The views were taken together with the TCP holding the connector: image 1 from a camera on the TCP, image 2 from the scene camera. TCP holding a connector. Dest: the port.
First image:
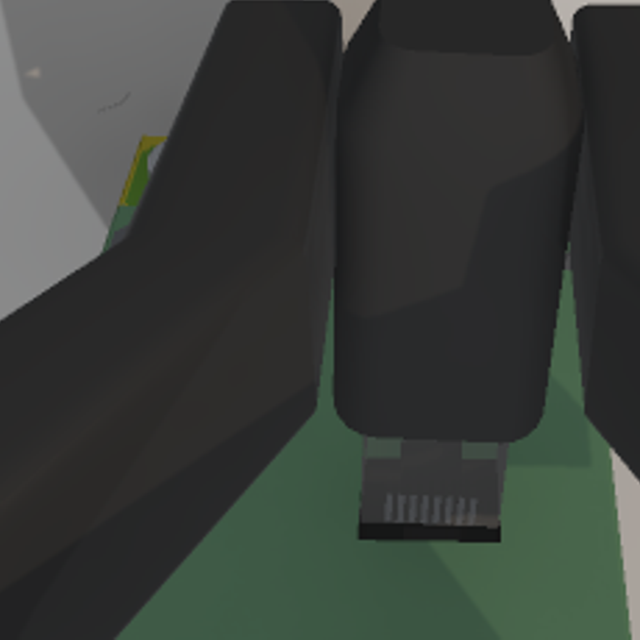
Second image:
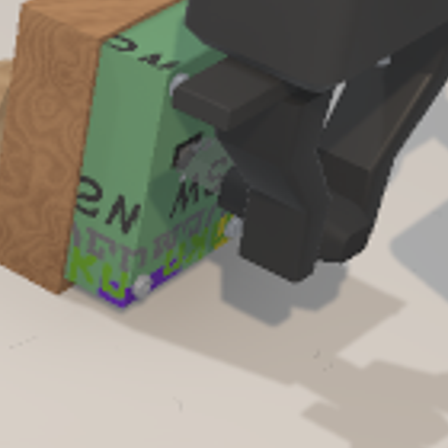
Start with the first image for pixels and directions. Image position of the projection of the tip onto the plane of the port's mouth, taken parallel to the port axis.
[430, 497]

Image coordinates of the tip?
[430, 487]

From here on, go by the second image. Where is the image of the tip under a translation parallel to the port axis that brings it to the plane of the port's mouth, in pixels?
[187, 150]

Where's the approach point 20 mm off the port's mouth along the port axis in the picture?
[252, 181]

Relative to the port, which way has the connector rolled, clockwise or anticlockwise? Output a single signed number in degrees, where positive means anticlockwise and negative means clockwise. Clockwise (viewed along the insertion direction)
0

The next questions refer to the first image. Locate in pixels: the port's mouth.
[430, 498]

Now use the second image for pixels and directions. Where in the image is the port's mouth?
[187, 150]

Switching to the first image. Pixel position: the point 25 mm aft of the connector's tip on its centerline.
[446, 285]

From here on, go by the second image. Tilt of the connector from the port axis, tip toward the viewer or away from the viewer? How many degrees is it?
1 deg away

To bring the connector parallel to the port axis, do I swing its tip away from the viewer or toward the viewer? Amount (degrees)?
1 deg toward

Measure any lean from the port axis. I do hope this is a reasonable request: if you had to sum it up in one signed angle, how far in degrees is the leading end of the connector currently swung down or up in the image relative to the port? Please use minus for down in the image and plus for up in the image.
+3°

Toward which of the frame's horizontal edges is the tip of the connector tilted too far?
Toward the top edge

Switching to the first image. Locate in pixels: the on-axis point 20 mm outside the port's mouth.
[430, 350]

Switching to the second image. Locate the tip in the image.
[192, 152]

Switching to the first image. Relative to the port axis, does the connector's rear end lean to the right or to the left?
right

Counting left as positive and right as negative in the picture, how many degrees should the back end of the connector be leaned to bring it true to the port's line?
3°
